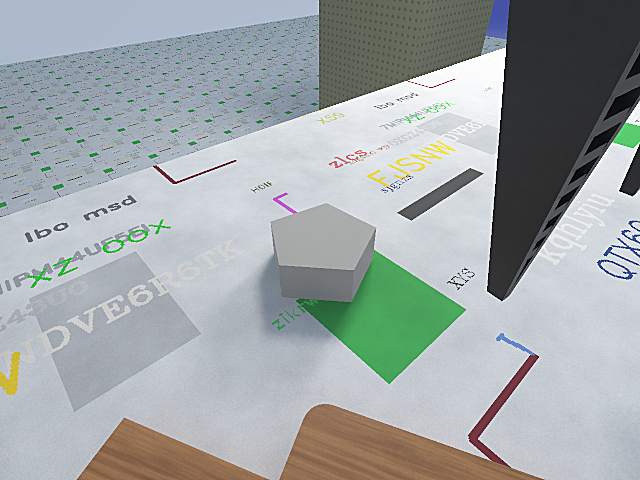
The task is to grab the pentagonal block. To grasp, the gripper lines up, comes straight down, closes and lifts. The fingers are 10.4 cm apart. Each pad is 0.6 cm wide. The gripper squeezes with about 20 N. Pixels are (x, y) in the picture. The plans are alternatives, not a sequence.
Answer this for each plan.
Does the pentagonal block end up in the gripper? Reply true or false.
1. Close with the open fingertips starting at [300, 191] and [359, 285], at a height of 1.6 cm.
true
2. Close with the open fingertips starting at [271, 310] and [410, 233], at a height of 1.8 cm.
false
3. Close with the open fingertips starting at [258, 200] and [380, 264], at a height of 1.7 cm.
true
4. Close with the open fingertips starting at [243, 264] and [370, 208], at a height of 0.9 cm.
true
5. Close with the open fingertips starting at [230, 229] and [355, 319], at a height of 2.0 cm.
false
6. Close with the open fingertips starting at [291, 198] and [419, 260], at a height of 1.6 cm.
true
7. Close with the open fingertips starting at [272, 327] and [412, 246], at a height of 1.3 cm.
false
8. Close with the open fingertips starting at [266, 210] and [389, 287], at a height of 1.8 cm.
true
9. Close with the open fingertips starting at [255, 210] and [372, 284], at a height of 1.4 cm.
true
